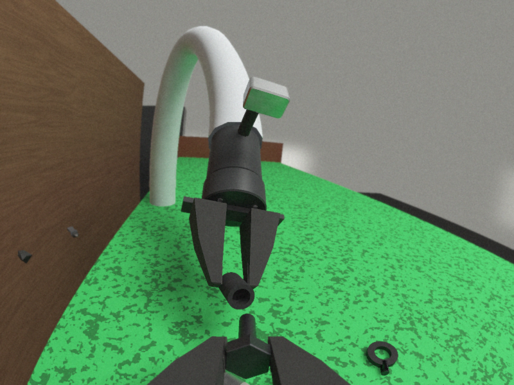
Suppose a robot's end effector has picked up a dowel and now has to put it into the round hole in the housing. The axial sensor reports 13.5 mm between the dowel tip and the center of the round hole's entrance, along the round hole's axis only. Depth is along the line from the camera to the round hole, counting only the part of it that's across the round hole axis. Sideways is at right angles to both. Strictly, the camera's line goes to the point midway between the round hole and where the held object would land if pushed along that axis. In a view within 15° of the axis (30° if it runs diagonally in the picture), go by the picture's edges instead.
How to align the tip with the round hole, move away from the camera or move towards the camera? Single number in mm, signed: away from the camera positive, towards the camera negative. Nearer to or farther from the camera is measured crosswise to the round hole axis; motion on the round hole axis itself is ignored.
-10.5
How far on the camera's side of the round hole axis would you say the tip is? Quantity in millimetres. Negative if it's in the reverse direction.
-10.5
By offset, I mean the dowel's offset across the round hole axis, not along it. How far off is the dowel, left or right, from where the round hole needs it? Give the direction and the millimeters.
7.0 mm left
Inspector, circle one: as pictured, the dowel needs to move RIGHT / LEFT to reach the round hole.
Right
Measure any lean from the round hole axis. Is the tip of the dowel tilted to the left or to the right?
The tip is tilted to the right.
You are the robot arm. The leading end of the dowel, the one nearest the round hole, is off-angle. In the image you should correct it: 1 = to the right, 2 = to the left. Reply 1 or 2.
2
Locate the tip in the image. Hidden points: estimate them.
[247, 319]
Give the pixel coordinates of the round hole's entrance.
[241, 297]
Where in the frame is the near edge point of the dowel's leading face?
[243, 314]
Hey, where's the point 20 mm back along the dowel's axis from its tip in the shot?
[247, 334]
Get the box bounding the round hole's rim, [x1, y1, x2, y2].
[232, 288, 250, 305]
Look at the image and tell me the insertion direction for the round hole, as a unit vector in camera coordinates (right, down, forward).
[-0.38, 0.00, 0.92]
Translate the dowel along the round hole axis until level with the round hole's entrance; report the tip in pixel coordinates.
[241, 311]
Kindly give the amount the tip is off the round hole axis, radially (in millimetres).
12.6
